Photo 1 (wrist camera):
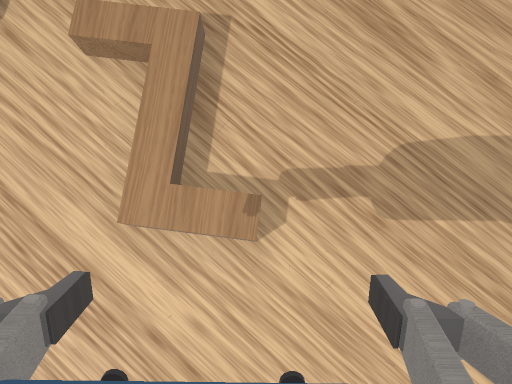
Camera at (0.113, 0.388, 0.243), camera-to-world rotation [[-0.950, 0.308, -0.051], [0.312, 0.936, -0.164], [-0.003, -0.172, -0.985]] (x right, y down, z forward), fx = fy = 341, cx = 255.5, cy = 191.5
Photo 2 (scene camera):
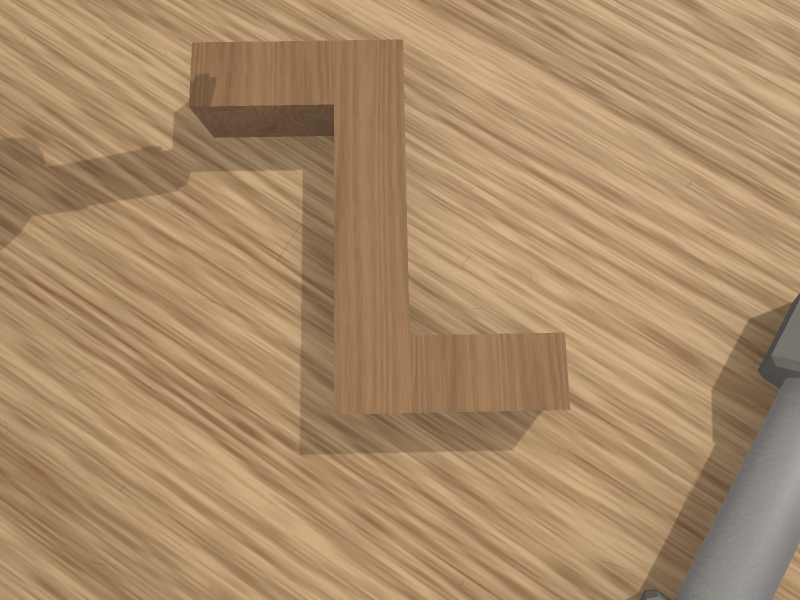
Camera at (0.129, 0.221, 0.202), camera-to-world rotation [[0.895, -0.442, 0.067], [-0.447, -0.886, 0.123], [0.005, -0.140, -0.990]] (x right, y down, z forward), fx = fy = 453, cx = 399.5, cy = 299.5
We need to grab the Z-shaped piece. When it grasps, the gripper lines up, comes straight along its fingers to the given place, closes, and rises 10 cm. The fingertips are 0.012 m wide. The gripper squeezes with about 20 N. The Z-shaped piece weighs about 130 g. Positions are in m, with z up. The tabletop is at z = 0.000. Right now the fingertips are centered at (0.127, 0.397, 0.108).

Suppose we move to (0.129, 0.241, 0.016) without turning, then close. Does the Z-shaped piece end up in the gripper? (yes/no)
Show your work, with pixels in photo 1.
Open fingertips: (100, 62) and (246, 63)
Their height above the table: 0.016 m
Way in: clear.
The fingers overlap it by 0.014 m from their tips.
Width at the pads: 0.030 m
Once gripped, the pads press on it about 5° from head-on.
Weight: about 130 g
Center of mass: (165, 118)
The pads can hold that.
Answer: yes

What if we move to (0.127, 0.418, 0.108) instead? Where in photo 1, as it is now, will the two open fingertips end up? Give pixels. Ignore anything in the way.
(105, 339) and (389, 342)

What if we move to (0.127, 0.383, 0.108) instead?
(83, 248) and (355, 251)

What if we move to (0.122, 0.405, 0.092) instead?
(126, 295) and (374, 298)

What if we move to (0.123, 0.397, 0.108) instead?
(103, 281) and (379, 284)

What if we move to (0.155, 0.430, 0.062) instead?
(98, 358) and (311, 361)

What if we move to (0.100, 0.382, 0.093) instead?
(161, 228) and (402, 230)
